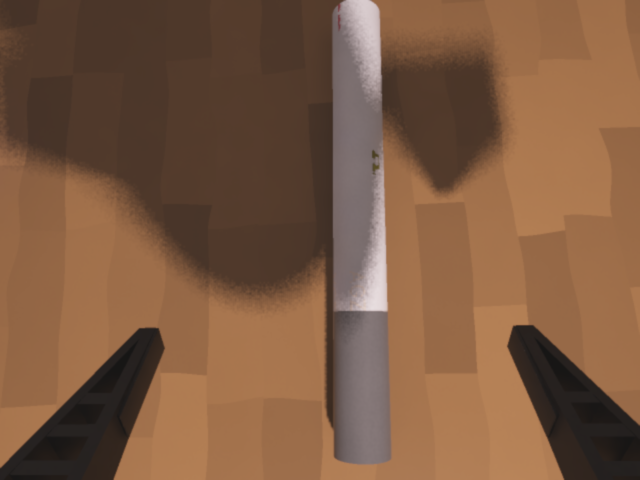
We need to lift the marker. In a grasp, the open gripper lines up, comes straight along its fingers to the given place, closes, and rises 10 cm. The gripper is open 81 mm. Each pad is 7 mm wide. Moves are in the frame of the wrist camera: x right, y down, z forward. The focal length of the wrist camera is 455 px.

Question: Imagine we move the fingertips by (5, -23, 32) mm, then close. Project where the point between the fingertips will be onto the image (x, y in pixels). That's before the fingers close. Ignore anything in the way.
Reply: (346, 237)

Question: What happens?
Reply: It's held firmly, and lifts cleanly.

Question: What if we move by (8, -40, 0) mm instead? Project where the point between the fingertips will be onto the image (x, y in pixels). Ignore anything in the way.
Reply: (370, 163)

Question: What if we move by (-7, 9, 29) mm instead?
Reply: (307, 347)

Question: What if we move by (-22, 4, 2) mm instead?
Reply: (241, 353)

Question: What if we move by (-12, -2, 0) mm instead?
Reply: (280, 327)
